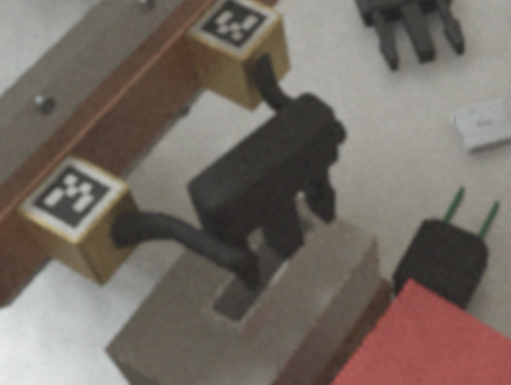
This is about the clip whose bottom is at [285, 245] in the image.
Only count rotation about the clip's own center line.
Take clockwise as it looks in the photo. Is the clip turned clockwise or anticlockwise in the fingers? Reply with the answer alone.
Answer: Clockwise
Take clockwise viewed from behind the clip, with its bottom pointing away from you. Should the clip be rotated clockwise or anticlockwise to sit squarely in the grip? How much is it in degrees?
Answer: Anticlockwise, 12°
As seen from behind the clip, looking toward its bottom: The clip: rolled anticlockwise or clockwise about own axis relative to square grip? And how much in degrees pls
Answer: Clockwise, 12°
